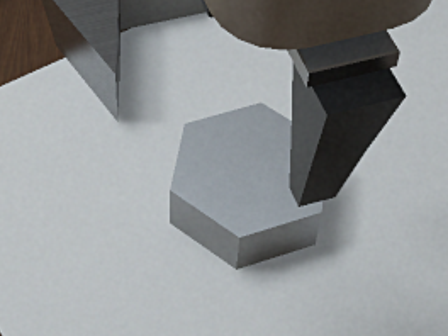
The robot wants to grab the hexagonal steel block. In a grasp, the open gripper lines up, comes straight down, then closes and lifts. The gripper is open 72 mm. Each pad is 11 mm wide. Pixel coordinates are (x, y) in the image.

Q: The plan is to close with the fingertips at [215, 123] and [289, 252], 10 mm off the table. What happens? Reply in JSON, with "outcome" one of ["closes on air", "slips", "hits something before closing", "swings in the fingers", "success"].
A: {"outcome": "success"}
